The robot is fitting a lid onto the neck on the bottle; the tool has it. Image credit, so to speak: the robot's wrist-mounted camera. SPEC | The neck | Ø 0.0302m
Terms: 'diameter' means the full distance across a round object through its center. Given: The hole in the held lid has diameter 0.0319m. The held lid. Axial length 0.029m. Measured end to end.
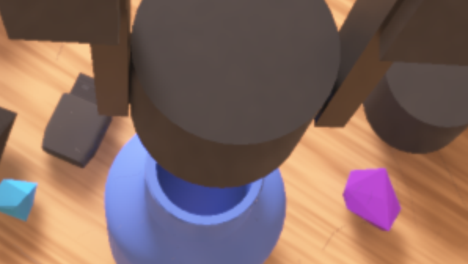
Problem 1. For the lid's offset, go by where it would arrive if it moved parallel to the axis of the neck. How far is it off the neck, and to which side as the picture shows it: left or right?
1.1 mm to the left
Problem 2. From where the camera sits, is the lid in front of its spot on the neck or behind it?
behind
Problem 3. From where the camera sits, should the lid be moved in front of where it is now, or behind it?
in front
